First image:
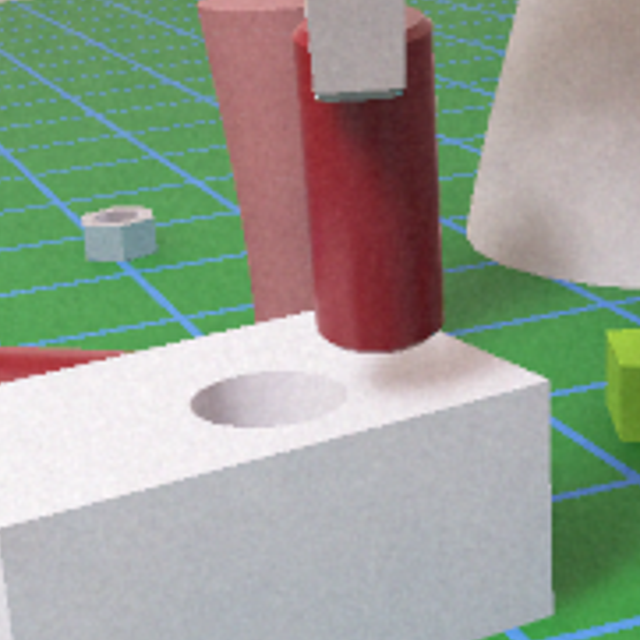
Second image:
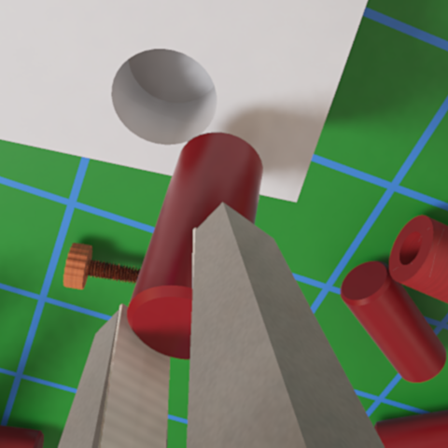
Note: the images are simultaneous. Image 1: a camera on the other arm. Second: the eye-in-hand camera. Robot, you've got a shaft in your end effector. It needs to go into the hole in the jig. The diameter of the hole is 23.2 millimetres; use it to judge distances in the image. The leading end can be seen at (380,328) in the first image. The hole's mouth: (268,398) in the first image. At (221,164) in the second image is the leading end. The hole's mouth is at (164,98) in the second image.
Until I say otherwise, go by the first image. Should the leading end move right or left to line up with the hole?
left

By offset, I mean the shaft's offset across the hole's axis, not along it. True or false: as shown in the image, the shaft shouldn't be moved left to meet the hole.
False

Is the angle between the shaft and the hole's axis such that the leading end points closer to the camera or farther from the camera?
farther

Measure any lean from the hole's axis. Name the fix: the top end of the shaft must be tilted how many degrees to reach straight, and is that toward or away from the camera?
8 degrees away from the camera
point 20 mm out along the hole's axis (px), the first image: (257,266)
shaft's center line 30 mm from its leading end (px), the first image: (368,128)
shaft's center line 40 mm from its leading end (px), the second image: (185,306)
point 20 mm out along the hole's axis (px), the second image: (150,145)
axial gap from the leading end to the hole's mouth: 9.3 mm
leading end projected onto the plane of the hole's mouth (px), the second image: (223,142)
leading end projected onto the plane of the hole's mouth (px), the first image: (383,389)
